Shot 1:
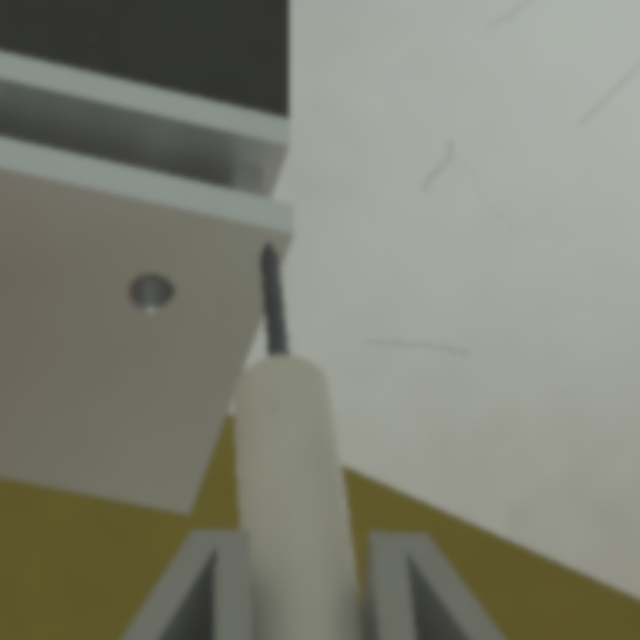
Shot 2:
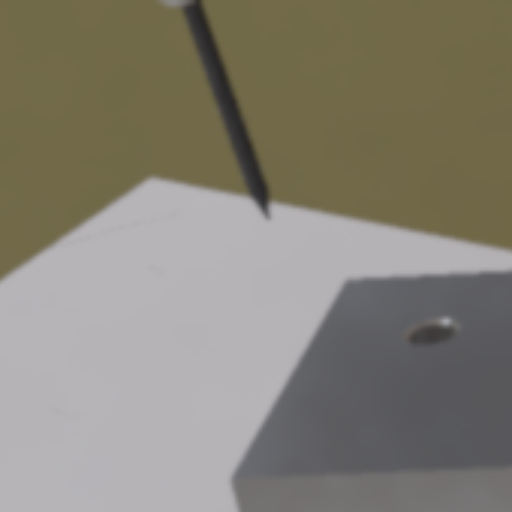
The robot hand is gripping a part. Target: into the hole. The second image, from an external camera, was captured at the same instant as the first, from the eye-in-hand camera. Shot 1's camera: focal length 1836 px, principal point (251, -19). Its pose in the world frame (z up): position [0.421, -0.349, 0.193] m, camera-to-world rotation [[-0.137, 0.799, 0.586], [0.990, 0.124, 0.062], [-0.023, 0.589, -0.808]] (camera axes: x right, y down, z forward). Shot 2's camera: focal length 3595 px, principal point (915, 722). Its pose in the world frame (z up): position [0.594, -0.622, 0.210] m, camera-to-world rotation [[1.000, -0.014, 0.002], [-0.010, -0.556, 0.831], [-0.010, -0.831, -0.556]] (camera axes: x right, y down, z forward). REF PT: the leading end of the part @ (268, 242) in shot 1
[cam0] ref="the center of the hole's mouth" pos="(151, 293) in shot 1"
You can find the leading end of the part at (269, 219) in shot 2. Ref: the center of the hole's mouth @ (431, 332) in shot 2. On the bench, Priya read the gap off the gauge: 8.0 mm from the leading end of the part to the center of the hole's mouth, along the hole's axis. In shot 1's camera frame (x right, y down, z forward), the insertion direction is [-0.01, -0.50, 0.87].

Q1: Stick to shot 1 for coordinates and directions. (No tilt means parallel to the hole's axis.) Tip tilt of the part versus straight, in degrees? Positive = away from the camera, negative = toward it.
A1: +6°
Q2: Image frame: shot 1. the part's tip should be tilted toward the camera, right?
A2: yes
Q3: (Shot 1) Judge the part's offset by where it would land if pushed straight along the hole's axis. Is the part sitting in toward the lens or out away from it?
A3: in
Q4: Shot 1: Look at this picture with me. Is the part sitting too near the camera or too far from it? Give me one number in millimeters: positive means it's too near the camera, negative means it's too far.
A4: +12.8 mm
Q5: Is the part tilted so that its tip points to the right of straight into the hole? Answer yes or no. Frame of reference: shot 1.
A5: no
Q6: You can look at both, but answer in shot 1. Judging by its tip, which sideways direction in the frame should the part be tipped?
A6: Right
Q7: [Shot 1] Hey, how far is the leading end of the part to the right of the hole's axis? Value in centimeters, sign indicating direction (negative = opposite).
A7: 1.10
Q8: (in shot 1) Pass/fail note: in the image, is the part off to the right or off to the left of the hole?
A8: Off to the right
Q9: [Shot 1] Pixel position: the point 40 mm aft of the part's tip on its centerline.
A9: (295, 538)
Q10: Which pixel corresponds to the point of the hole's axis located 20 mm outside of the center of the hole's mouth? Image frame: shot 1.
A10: (143, 437)
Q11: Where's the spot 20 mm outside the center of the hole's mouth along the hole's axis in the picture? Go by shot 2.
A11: (385, 118)
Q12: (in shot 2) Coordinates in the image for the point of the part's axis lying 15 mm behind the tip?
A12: (212, 62)
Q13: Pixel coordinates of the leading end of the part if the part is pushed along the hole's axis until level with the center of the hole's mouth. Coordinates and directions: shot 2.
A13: (288, 301)
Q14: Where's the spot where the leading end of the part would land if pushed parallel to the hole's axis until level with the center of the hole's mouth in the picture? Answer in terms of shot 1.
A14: (266, 190)
